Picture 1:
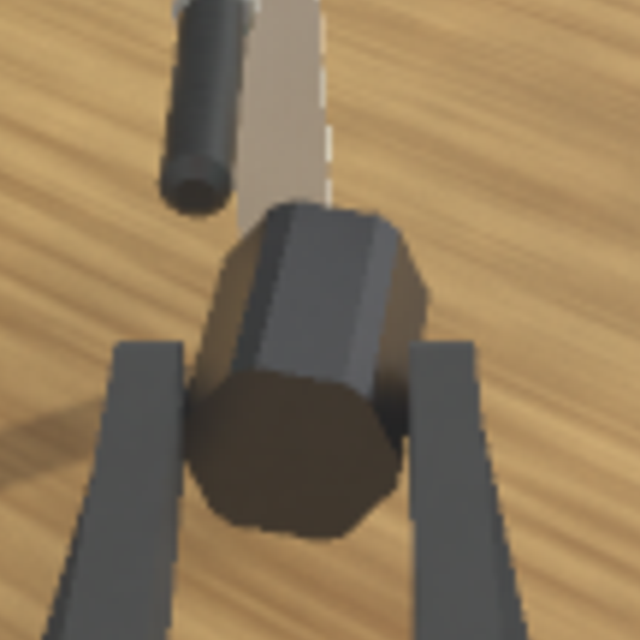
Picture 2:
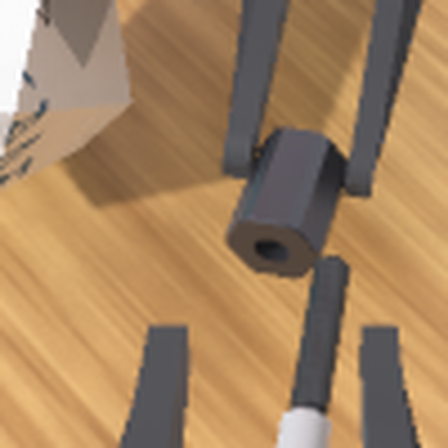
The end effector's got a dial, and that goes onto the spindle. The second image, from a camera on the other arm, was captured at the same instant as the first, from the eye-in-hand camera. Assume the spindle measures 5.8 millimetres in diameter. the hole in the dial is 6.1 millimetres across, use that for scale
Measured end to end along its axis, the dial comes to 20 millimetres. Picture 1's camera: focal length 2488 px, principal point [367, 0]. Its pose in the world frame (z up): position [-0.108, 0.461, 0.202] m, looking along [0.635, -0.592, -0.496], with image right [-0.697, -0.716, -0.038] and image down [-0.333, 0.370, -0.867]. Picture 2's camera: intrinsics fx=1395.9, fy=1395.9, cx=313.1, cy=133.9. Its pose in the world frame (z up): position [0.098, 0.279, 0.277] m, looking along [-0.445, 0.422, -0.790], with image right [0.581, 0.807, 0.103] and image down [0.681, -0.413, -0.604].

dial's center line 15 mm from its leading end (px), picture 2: [297, 179]
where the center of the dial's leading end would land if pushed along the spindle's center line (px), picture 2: [268, 268]

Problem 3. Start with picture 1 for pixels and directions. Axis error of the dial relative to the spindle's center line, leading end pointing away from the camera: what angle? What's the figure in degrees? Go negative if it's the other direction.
-1.9
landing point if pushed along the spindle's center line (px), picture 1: [326, 254]

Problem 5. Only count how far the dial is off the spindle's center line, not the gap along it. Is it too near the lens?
No

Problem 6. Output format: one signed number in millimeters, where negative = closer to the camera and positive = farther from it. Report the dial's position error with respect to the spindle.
4.7
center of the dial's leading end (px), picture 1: [326, 282]

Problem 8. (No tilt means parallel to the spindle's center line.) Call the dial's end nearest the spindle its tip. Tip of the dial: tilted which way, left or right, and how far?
6.7° to the right
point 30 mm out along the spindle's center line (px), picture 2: [358, 111]
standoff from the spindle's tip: 3.5 mm
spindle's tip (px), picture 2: [333, 260]
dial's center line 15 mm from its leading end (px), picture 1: [297, 412]
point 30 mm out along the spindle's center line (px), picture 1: [167, 455]
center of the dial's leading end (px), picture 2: [271, 250]
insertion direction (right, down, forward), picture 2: [-0.15, 0.78, -0.61]
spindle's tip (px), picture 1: [194, 195]

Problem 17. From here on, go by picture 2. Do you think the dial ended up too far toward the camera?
No

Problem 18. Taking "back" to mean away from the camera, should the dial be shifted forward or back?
forward
